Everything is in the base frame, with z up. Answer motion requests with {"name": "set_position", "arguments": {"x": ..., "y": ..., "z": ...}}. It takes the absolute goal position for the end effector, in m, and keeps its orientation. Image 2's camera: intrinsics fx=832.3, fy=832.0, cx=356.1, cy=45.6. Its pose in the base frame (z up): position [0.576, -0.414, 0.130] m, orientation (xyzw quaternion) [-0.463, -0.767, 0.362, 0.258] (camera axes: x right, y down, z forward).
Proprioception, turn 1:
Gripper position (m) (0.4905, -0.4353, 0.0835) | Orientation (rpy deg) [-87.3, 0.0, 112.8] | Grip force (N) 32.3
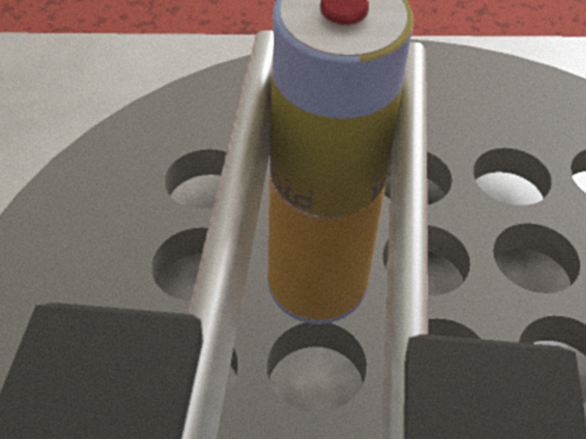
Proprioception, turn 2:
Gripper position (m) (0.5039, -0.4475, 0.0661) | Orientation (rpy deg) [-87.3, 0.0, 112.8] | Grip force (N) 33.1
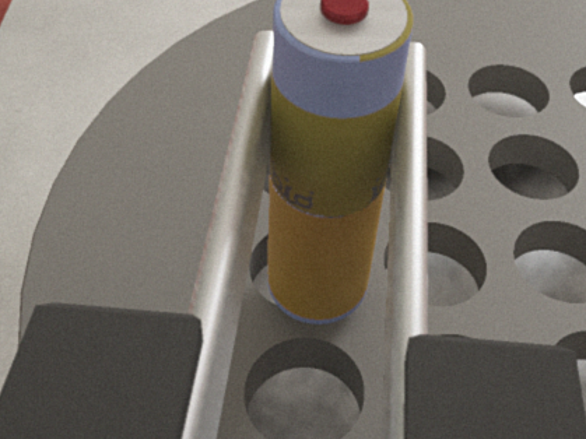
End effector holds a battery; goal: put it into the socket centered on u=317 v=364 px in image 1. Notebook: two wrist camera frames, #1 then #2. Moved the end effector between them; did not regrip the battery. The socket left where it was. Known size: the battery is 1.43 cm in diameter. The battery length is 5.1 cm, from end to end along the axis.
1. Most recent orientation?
[-87.3, 0.0, 112.8]

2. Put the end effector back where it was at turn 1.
{"name": "set_position", "arguments": {"x": 0.4905, "y": -0.4353, "z": 0.0835}}
